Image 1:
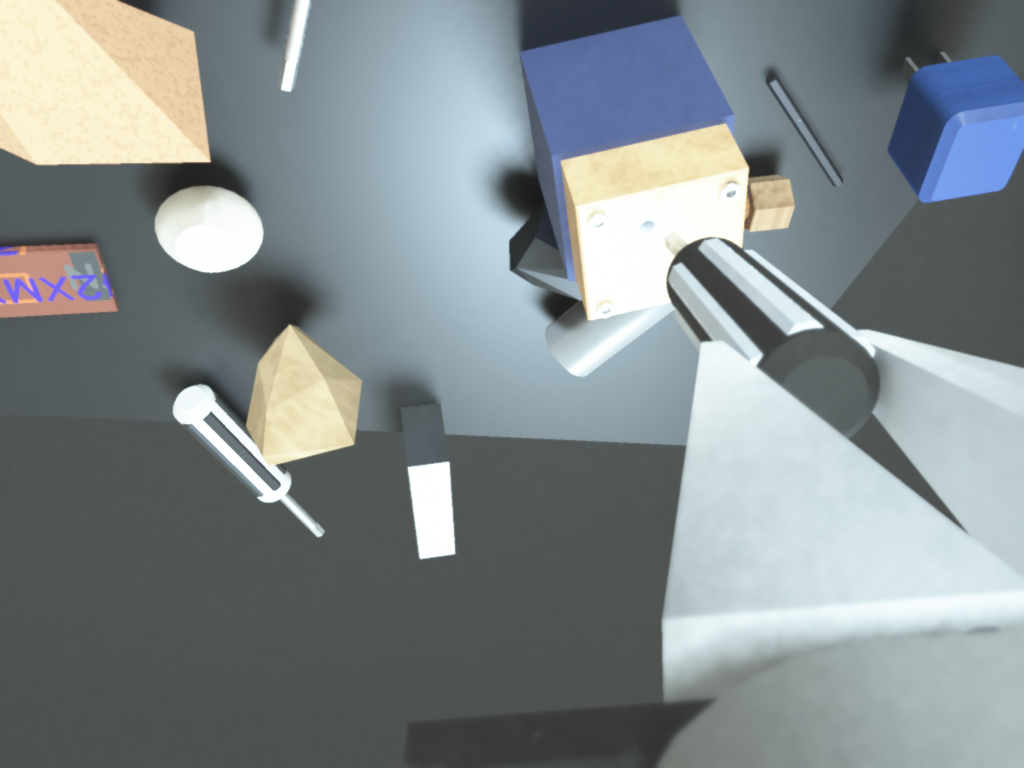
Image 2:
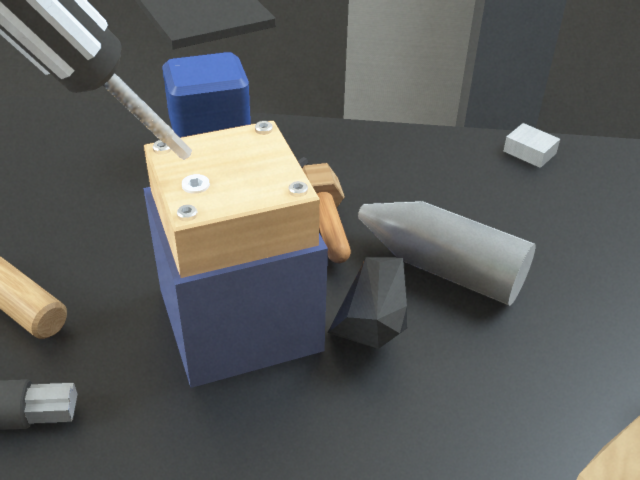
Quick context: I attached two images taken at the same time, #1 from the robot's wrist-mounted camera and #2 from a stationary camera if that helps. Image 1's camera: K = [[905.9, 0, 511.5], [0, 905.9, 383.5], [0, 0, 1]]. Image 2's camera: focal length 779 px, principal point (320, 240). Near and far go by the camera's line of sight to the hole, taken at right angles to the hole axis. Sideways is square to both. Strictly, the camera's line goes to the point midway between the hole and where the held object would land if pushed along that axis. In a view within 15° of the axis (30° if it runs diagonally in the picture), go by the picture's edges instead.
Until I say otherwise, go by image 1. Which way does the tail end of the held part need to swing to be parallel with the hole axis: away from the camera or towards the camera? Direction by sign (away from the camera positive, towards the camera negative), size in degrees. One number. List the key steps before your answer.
If it were straight, the held part would be seen about 47° from end-on
It's seen about 16° from end-on
Its tail end leans 47 - 16 = 31° towards the camera, so its tip points away from the camera
Answer: 31
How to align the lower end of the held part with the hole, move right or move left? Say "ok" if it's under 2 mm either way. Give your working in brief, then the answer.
Tip at (671, 240), hole at (647, 226)
Gap along the axis ≈ 8.3 mm
Pushed straight in, it lands at (663, 220)
Its miss has a component of 17.5 px right
Scale that way ≈ 3.64 px/mm
Offset = 17.5 / 3.64 = 4.8 mm
Answer: Left
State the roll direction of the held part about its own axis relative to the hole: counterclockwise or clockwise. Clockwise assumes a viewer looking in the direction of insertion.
Clockwise
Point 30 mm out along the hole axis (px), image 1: (677, 303)
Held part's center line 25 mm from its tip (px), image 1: (691, 260)
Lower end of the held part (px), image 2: (186, 154)
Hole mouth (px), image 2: (195, 182)
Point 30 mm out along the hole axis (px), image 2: (186, 103)
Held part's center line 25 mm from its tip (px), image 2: (137, 106)
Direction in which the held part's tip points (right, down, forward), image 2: [0.47, 0.49, 0.74]
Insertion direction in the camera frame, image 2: [-0.02, 0.74, 0.67]
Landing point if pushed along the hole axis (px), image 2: (189, 175)
